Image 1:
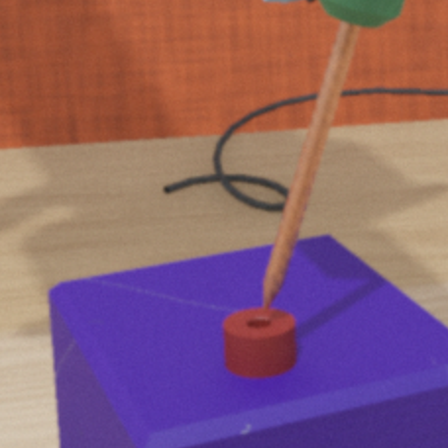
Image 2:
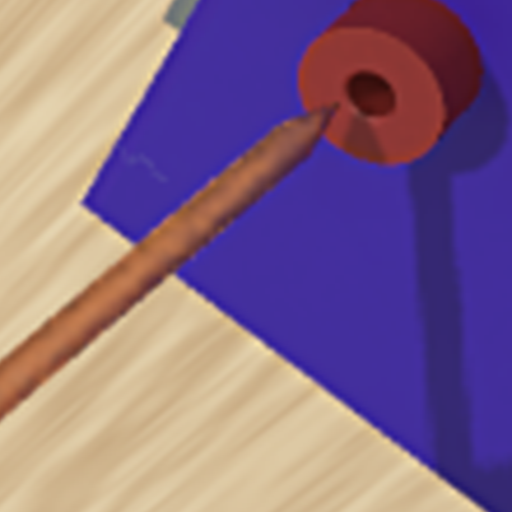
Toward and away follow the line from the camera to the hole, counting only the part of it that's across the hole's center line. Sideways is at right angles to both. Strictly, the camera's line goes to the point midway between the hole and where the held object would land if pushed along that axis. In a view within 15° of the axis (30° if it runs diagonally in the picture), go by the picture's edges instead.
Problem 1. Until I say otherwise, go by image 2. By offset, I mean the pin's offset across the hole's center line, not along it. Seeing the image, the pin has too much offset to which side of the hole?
The left
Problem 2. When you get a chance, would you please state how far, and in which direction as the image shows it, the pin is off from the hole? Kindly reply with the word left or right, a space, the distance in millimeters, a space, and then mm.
left 1.0 mm
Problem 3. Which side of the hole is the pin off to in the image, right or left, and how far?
Left, 1.0 mm
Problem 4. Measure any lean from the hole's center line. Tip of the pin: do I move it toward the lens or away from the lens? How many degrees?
Away from the lens, 18°
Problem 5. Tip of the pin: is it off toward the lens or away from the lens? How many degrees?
Toward the lens, 18°
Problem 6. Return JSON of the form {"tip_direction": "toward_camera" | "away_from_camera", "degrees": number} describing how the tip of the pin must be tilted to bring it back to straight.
{"tip_direction": "away_from_camera", "degrees": 18}
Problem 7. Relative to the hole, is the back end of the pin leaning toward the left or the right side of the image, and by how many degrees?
Toward the left side, 4 degrees
